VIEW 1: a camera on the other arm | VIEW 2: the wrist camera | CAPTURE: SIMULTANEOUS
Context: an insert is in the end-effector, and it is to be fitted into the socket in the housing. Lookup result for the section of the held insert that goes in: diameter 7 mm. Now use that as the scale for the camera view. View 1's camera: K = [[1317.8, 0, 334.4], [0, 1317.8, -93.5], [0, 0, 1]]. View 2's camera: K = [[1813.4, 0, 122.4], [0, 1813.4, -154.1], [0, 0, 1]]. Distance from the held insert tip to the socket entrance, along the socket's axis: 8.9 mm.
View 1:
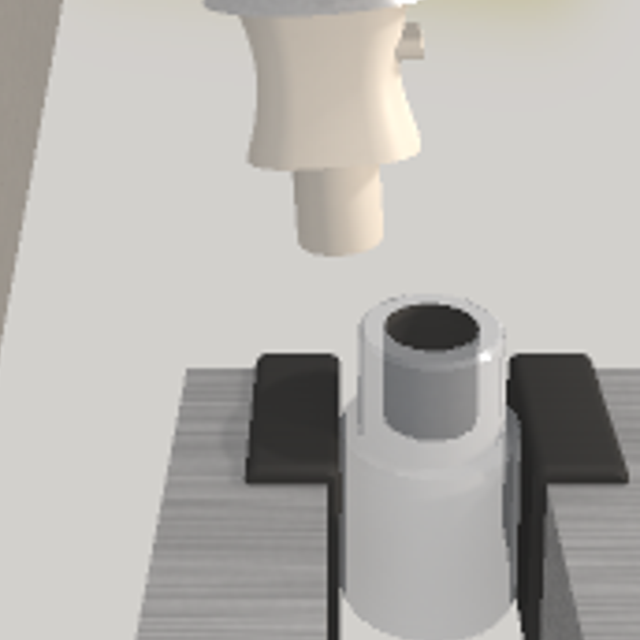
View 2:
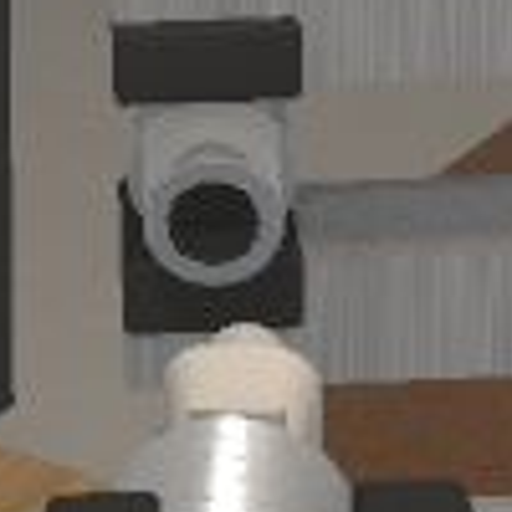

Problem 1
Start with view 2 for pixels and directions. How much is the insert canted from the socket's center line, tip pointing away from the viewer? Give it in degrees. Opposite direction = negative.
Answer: -4
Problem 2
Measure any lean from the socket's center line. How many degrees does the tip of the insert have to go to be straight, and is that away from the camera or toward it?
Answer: 4°, away from the camera
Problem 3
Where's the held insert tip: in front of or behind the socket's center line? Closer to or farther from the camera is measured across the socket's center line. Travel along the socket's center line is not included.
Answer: Behind
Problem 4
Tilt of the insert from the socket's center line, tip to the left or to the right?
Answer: Right
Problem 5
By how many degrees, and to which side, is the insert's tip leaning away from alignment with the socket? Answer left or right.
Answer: 5 degrees, right
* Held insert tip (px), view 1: (341, 240)
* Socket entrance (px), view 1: (431, 326)
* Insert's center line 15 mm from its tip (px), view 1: (327, 59)
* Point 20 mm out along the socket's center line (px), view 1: (435, 100)
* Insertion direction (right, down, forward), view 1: [0.00, 0.98, 0.19]
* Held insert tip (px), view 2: (246, 357)
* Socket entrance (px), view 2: (213, 223)
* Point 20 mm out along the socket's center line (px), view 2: (217, 348)
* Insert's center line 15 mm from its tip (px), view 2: (238, 478)
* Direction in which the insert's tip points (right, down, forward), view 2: [0.11, -0.34, 0.93]
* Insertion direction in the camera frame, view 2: [0.03, -0.27, 0.96]
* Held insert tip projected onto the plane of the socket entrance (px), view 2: (243, 302)
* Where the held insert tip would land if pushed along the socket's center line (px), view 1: (340, 341)
